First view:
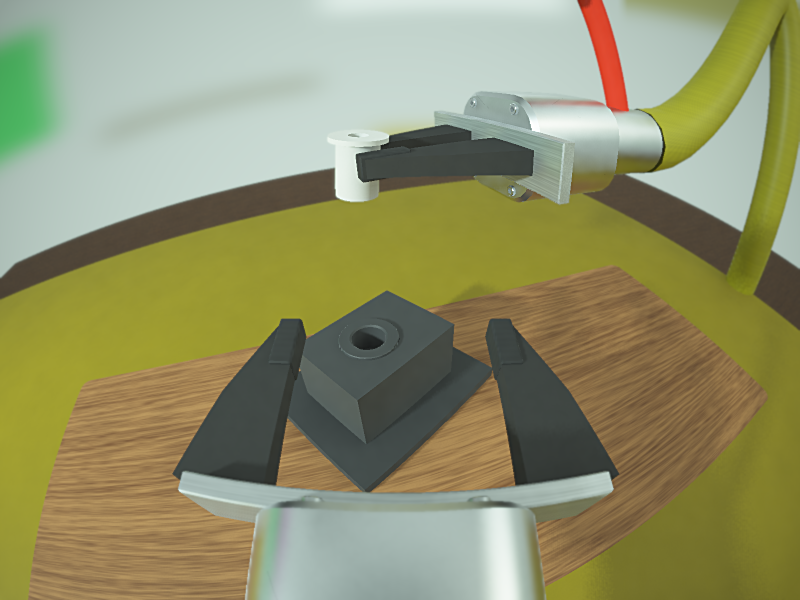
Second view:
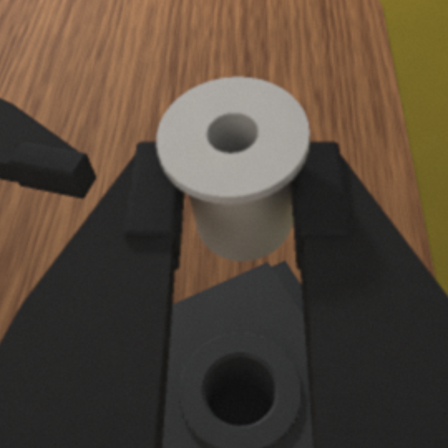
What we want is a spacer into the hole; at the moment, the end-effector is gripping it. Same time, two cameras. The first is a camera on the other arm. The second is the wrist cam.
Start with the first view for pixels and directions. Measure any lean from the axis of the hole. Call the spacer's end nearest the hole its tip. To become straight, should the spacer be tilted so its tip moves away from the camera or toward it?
It should be tilted so its tip moves toward the camera.
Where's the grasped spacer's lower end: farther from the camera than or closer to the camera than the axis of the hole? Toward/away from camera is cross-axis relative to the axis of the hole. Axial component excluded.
Farther
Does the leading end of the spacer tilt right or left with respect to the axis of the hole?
Left
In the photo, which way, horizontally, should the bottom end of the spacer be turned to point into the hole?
Right
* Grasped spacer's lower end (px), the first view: [357, 193]
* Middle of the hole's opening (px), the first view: [368, 336]
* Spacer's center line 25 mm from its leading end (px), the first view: [358, 137]
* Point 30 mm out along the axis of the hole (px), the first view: [362, 290]
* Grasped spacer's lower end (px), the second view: [244, 217]
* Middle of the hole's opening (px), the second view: [240, 388]
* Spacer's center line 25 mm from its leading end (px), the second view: [232, 136]
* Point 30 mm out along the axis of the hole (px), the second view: [240, 333]
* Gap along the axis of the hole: 79.1 mm
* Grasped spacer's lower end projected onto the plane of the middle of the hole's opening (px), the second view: [242, 397]
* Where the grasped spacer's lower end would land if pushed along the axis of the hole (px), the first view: [372, 335]
